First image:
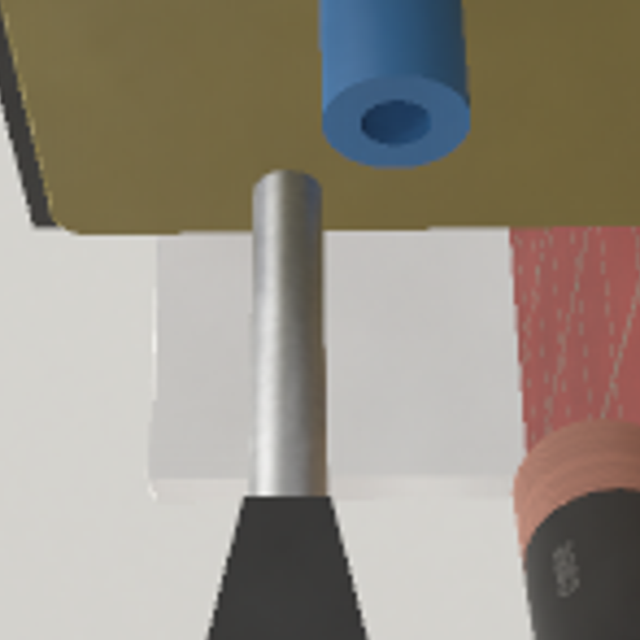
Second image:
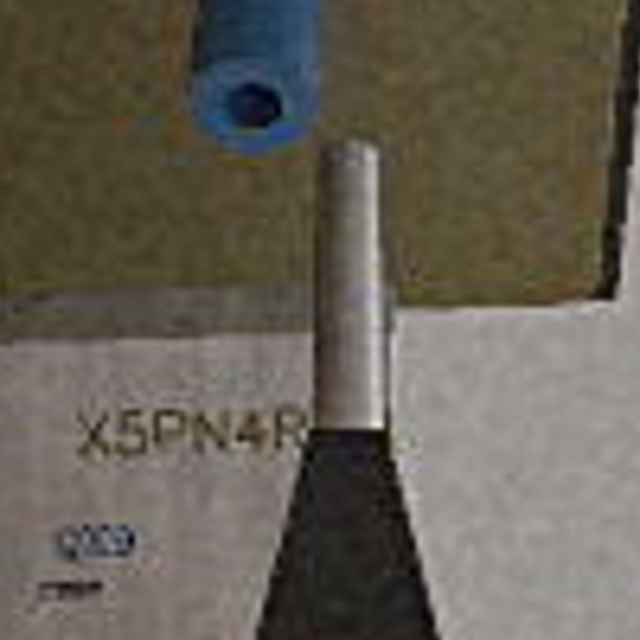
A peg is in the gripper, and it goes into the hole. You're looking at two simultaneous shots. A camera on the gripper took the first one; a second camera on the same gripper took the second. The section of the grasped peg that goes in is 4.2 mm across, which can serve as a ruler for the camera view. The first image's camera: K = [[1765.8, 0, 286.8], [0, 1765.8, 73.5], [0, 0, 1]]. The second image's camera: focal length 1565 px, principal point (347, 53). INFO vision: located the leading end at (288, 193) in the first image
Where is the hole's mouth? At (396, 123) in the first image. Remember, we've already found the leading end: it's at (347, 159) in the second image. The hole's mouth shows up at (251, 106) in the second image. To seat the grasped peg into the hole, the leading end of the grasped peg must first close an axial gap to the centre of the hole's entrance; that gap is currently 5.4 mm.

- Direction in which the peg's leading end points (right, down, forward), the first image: [0.00, -0.71, 0.70]
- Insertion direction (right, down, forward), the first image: [0.01, -0.76, 0.65]
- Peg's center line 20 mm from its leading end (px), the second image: (346, 415)
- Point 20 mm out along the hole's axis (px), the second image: (239, 328)
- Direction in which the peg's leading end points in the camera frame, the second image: [0.00, -0.71, 0.70]
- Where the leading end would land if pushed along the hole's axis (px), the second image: (346, 105)
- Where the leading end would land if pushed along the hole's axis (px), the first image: (288, 123)
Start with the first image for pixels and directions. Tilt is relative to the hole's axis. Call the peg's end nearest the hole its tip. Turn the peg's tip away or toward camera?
toward
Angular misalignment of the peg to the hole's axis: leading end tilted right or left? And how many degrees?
Left, 0.6°
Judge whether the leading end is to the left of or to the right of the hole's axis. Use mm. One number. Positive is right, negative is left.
-6.7
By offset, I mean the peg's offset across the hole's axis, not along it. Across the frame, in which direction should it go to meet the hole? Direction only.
right
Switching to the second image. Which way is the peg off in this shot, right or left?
It's off to the right.
